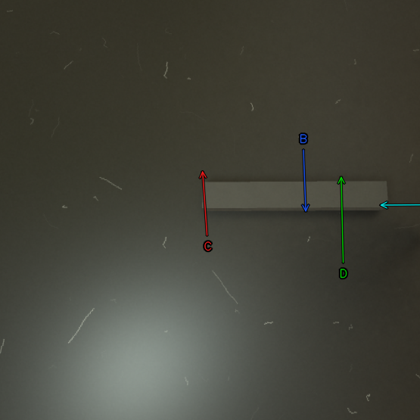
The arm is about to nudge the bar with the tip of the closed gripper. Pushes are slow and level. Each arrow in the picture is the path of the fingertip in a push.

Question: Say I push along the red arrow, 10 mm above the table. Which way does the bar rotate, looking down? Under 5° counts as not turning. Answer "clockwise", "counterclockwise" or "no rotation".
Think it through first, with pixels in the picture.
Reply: The push goes from (207, 235) to (202, 171).
In the picture, it goes mostly up.
The center of mass is at (293, 196).
The push's line passes left of the center of mass.
Pushing up, left of the center of mass, turns it clockwise.
Answer: clockwise
